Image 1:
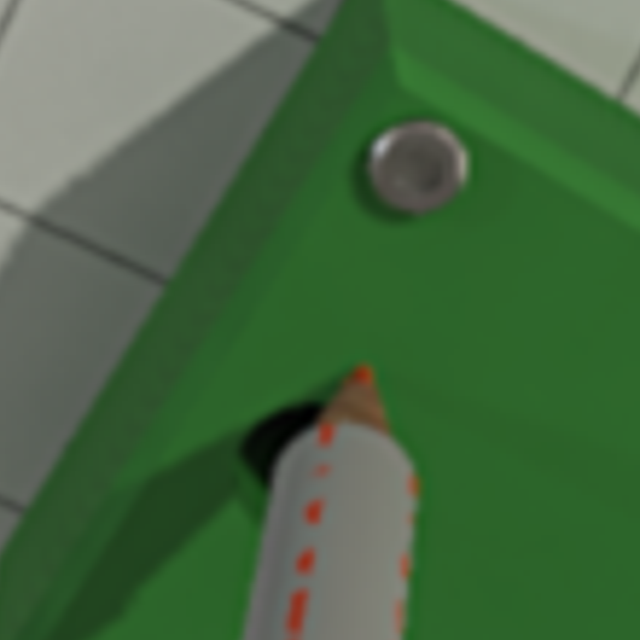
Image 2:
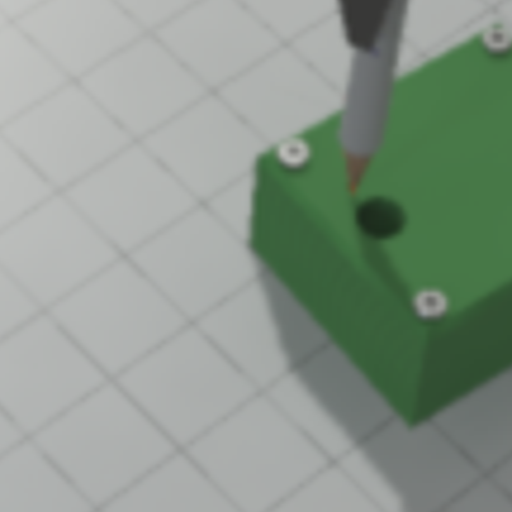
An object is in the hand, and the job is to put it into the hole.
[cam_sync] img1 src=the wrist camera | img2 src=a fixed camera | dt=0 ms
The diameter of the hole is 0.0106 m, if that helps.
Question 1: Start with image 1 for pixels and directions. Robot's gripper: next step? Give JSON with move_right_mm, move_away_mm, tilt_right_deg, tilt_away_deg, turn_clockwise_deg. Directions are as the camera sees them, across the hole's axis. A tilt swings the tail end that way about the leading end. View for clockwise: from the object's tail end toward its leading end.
{"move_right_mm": -4.1, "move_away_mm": 7.3, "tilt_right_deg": 5, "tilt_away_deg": -2, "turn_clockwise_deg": 0}
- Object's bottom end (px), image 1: x=362, y=370
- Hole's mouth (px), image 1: x=309, y=475
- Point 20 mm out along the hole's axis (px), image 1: x=315, y=584
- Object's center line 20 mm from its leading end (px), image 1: x=345, y=486
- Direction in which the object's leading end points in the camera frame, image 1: [0.10, -0.45, 0.89]
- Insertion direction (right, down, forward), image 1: [0.02, -0.41, 0.91]
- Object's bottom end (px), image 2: x=351, y=192
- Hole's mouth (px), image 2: x=380, y=217
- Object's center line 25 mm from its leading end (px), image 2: x=363, y=124
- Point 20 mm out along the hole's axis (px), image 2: x=389, y=156
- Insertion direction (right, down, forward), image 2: [-0.06, 0.66, 0.75]
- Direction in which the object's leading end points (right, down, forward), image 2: [-0.07, 0.58, 0.81]
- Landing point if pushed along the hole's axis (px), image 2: x=351, y=192
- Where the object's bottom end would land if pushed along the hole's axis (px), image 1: x=362, y=369
